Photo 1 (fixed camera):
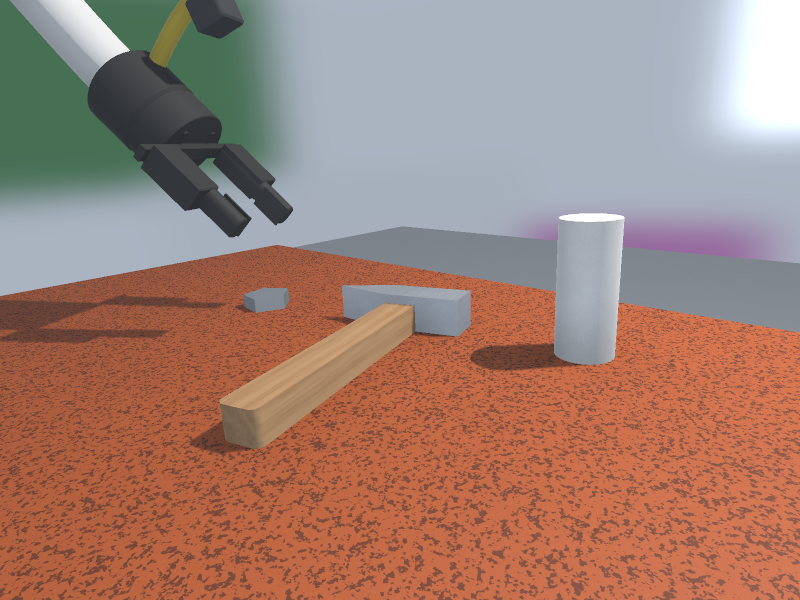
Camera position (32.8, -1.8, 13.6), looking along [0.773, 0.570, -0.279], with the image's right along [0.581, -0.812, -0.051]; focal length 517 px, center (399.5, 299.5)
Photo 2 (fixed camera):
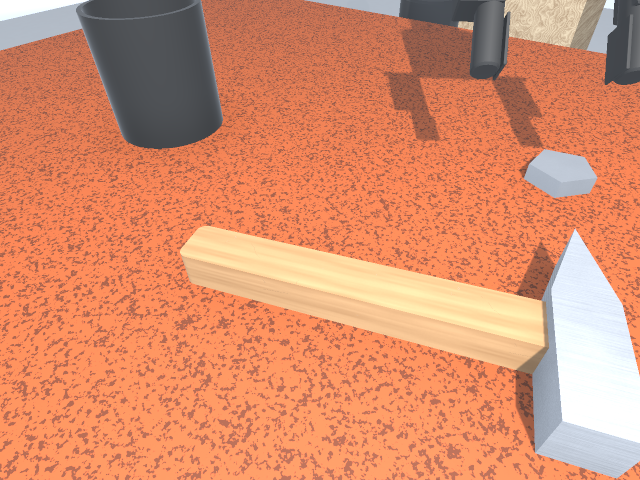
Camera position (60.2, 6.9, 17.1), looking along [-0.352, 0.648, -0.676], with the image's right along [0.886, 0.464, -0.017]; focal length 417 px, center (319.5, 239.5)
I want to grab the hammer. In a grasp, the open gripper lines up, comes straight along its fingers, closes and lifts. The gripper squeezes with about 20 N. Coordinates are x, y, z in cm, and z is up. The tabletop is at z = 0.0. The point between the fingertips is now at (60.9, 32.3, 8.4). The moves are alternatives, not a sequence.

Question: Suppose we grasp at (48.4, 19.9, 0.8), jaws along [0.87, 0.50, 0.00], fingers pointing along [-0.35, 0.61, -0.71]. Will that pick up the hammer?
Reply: No

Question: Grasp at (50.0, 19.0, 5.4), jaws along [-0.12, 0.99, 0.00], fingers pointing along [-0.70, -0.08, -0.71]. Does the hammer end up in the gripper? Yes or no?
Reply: No

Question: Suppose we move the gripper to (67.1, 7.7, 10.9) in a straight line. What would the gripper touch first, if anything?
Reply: Nothing

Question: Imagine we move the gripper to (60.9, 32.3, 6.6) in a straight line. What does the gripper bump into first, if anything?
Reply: Nothing
